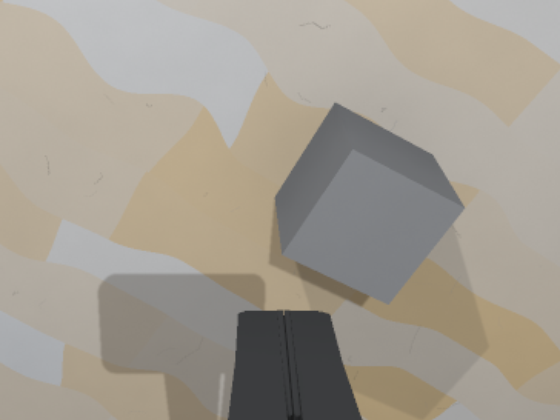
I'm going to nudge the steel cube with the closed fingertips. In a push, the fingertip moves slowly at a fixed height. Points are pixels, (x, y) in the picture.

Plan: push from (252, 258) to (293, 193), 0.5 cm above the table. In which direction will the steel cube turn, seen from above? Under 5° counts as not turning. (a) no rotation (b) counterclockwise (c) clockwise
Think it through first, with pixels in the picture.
In the picture, it goes mostly up.
The center of mass is at (361, 202). Projected to the push's height, it's at (354, 181).
The push's line passes left of the center of mass.
Pushing up, left of the center of mass, turns it clockwise.
Answer: c
